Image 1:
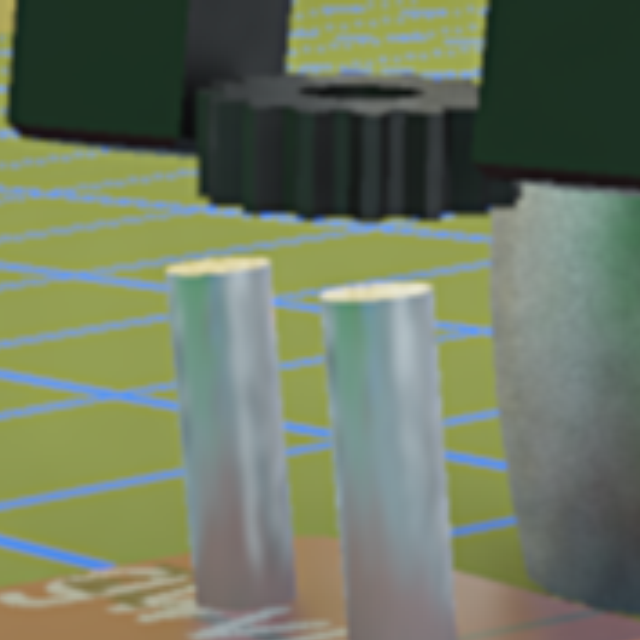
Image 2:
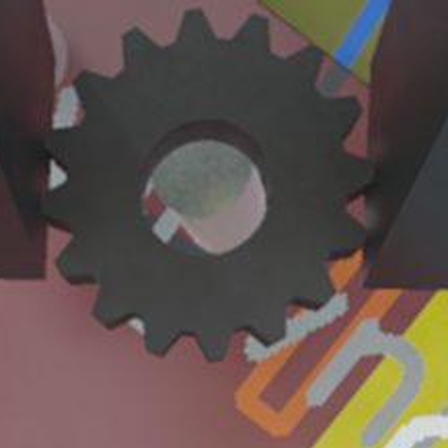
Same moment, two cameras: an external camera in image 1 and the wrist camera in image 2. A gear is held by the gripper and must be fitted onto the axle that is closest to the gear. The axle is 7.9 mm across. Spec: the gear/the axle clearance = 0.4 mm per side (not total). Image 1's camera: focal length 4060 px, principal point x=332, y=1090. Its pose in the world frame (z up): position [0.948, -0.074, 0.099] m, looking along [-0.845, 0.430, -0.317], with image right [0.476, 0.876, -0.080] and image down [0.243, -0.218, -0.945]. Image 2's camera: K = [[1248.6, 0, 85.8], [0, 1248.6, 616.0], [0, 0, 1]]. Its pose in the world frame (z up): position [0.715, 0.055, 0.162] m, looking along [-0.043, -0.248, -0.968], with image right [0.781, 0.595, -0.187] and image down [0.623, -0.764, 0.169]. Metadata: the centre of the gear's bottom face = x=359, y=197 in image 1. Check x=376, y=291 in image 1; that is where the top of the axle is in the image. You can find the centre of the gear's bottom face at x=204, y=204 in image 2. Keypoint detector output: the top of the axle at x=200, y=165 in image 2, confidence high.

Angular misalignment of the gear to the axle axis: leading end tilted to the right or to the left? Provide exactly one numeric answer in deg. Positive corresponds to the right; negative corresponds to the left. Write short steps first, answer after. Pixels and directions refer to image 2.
Leading end at x=204, y=204
10 mm back along its center line: x=205, y=180
If it were straight, that would be at x=189, y=180
The difference has a component of 15.9 px to the right
At about 15.59 px/mm, that's 15.9 / 15.59 = 1.0 mm
Its top leans asin(1.0 / 10) = 6° that way, so its leading end points to the left
=> -6

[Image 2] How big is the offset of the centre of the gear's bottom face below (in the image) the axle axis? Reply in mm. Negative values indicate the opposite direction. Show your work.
Leading end at x=204, y=204, axle at x=200, y=165
Gap along the axis ≈ 6.9 mm
Pushed straight on, it lands at x=213, y=217
Its miss has a component of 53.1 px toward the bottom of the picture
Scale that way ≈ 13.53 px/mm
Offset = 53.1 / 13.53 = 3.9 mm
=> +3.9

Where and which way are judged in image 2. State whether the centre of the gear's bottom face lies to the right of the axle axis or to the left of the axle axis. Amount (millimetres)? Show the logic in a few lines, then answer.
Leading end at x=204, y=204, axle at x=200, y=165
Gap along the axis ≈ 6.9 mm
Pushed straight on, it lands at x=213, y=217
Its miss has a component of 13.2 px to the right
Scale that way ≈ 12.98 px/mm
Offset = 13.2 / 12.98 = 1.0 mm
=> right, 1.0 mm

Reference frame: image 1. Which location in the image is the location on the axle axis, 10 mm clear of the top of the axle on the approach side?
x=365, y=145

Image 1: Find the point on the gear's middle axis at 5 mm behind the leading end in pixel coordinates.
x=360, y=122

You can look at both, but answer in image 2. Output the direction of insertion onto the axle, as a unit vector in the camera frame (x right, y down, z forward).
[0.19, -0.17, 0.97]

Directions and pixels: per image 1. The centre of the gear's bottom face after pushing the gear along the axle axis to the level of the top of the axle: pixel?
x=367, y=300
